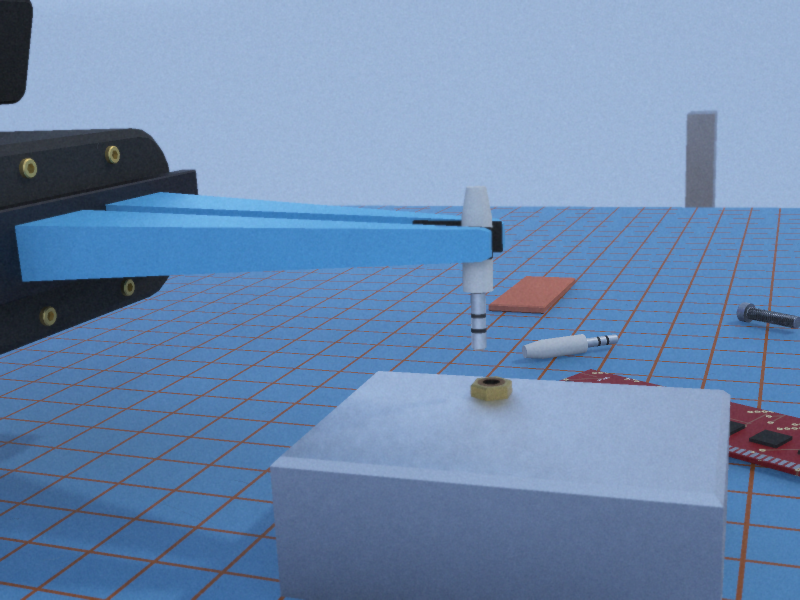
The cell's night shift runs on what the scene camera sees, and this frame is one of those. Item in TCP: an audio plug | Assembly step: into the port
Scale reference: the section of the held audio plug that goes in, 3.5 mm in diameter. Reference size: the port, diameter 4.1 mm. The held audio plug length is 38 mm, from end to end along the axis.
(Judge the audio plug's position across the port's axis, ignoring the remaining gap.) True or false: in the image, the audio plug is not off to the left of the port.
False
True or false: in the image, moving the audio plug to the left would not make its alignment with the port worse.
False
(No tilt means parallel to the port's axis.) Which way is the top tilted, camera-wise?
Away from the camera.
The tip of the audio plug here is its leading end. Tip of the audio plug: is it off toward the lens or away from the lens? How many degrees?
Toward the lens, 3°
